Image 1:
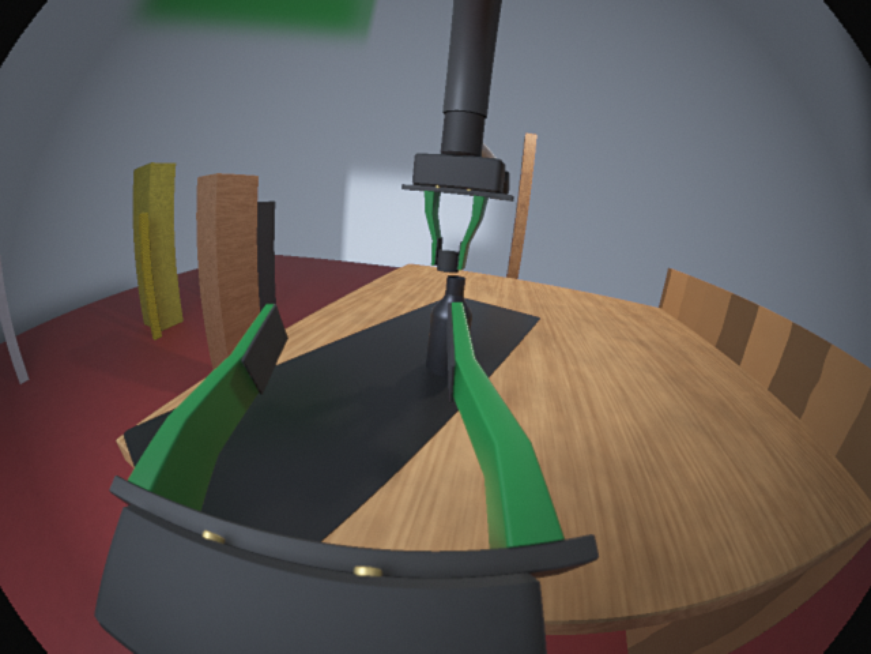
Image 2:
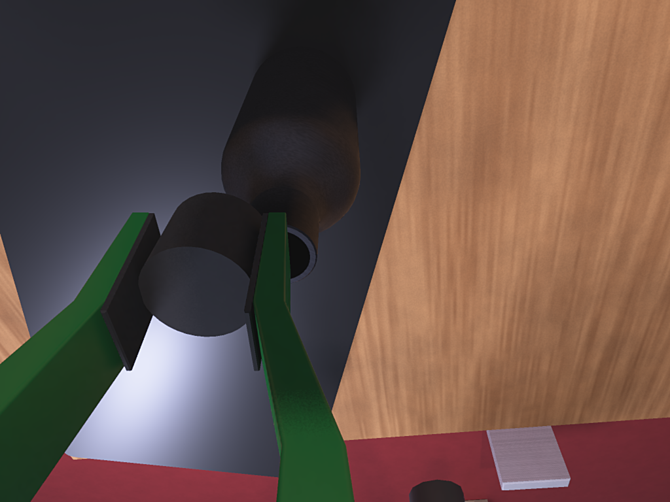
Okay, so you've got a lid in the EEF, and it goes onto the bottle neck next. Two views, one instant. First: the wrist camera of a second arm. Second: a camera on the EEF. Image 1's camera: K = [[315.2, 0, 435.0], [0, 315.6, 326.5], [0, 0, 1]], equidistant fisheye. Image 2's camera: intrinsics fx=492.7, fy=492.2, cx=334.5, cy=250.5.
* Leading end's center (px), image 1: (447, 271)
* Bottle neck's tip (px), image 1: (456, 277)
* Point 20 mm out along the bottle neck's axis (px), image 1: (458, 259)
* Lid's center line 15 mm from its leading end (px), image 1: (449, 258)
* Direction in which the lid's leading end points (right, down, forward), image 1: [-0.11, 0.95, 0.30]
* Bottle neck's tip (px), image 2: (278, 256)
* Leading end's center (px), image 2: (220, 235)
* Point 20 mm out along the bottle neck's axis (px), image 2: (269, 309)
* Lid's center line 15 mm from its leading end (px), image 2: (206, 271)
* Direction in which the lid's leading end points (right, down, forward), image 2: [0.02, -0.57, 0.82]
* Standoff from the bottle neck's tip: 0.3 cm
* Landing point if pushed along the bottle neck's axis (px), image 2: (223, 228)
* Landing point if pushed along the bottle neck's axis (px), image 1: (447, 273)
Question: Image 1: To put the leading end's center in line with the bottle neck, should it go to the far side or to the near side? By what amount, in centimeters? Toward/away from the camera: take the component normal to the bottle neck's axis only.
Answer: 1.2 cm to the near side
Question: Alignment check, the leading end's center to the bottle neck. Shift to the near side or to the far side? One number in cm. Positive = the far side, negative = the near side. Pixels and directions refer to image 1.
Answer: -1.2
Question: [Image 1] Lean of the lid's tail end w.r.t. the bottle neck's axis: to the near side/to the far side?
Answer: Far side
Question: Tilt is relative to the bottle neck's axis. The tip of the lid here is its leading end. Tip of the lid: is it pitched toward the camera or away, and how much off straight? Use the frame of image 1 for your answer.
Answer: Toward, 3.0°
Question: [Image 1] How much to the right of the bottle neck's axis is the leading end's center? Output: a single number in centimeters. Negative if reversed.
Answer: -1.1
